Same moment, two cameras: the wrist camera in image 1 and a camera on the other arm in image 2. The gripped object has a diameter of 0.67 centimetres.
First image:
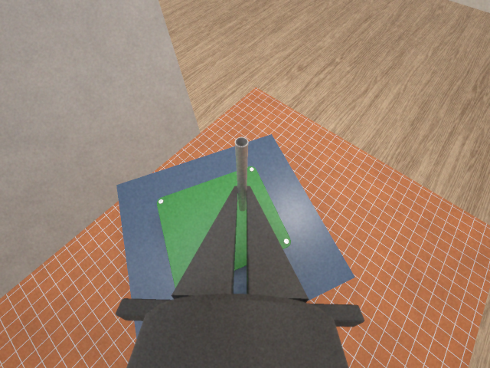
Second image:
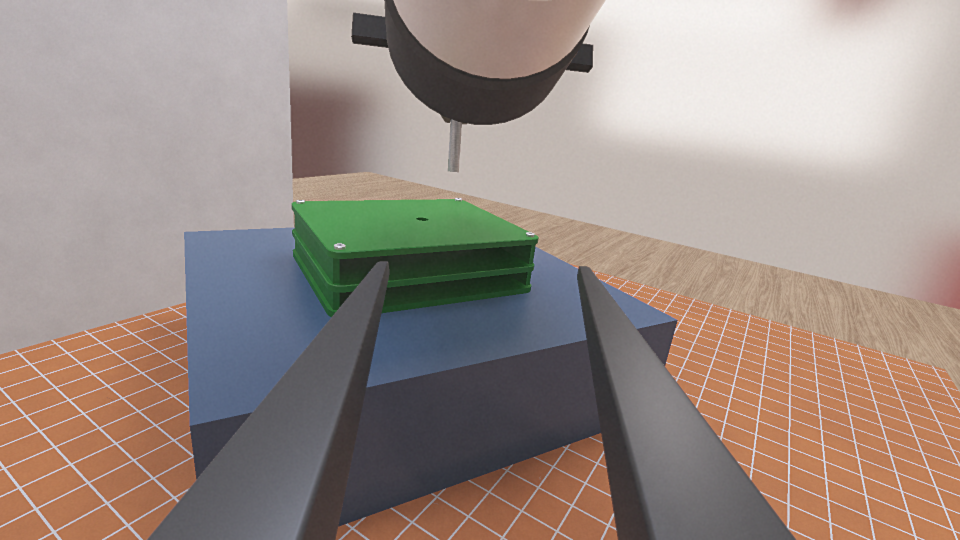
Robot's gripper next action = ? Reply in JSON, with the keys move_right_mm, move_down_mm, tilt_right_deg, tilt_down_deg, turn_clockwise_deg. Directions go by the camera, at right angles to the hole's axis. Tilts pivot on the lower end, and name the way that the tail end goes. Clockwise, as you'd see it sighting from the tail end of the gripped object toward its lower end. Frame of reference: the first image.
{"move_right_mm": -16.4, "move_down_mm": 4.5, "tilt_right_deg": 1, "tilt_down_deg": 7, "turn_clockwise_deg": 0}
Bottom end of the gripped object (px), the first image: (242, 207)
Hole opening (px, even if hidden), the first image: (226, 219)
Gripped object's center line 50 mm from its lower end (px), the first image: (242, 178)
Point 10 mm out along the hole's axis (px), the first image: (225, 217)
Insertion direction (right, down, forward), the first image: [0.00, 0.39, 0.92]
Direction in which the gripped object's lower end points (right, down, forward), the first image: [0.01, 0.49, 0.87]
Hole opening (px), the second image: (422, 219)
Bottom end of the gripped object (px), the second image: (453, 171)
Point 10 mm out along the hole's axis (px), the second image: (423, 202)
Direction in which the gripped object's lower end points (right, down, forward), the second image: [-0.07, 0.97, 0.23]
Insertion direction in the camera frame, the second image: [-0.11, 0.93, 0.34]
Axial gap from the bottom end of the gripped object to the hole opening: 29 mm
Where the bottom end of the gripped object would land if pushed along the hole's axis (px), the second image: (449, 219)
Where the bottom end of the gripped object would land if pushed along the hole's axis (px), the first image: (242, 215)
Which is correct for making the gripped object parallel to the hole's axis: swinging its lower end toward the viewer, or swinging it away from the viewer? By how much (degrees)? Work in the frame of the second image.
Away, 7°
